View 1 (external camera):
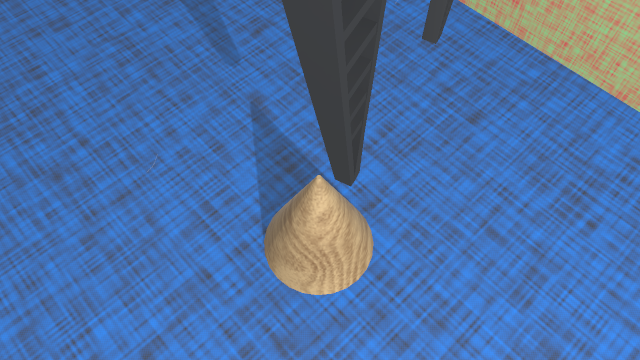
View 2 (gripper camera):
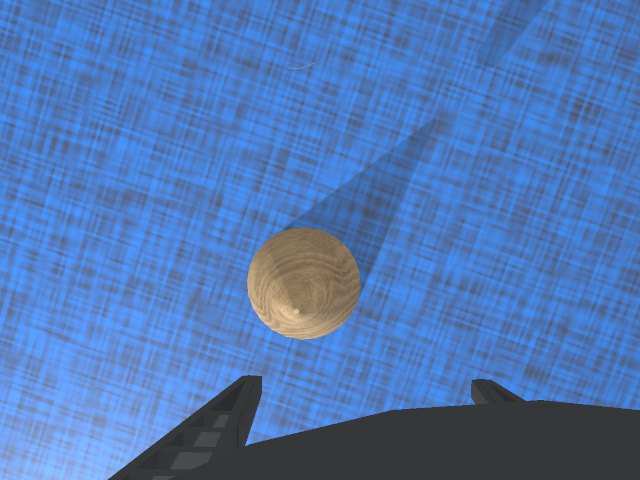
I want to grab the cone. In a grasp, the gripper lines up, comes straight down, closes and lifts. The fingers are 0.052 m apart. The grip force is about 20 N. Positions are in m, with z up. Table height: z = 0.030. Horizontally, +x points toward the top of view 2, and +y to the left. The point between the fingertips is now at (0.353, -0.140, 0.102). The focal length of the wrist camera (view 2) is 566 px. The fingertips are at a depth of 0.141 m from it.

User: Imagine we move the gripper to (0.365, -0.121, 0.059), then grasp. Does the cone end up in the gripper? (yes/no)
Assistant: yes
